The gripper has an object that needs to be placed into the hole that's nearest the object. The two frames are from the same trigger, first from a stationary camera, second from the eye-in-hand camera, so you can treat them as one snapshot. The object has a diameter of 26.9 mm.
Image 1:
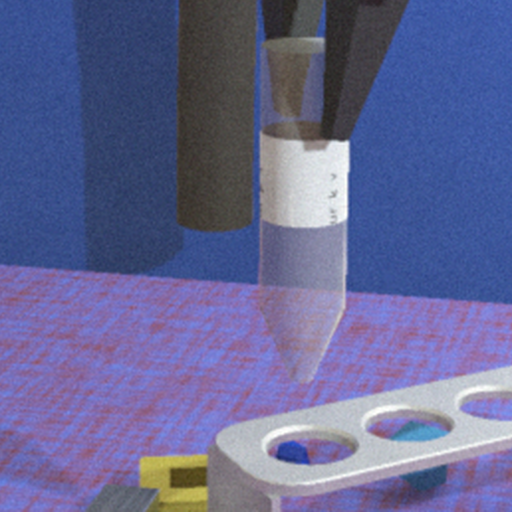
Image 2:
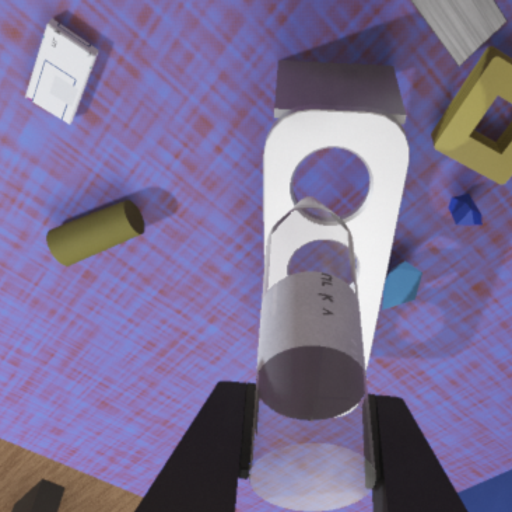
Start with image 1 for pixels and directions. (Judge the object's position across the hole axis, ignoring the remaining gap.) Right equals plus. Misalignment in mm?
-3.2 mm
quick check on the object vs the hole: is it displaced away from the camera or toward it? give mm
toward the camera, 12.0 mm
